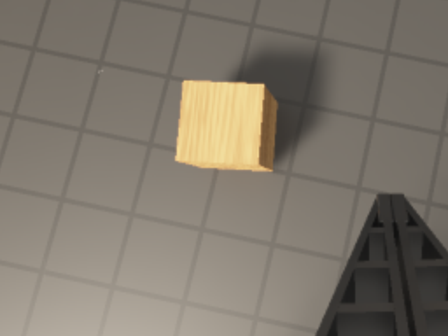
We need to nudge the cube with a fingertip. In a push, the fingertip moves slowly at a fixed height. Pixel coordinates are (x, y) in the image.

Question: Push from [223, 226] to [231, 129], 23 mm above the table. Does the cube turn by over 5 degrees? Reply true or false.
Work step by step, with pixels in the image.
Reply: In the image, it goes mostly up.
The center of mass is at [231, 129].
The push's line passes through the center of mass.
Pushing up, through the center of mass, slides it with almost no turn.
Answer: false
